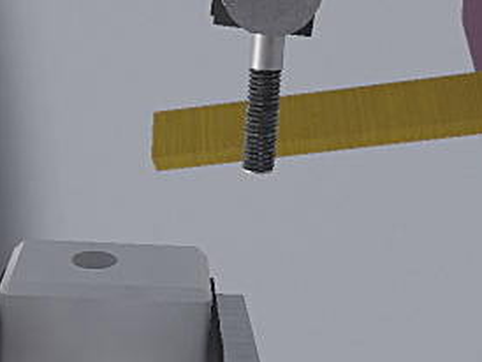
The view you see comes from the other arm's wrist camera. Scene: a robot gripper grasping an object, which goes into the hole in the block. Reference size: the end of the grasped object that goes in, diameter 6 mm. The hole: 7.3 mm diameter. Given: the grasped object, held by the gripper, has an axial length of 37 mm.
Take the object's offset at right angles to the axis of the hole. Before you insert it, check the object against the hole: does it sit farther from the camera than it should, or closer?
Farther

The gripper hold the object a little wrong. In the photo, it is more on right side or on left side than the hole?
Right side
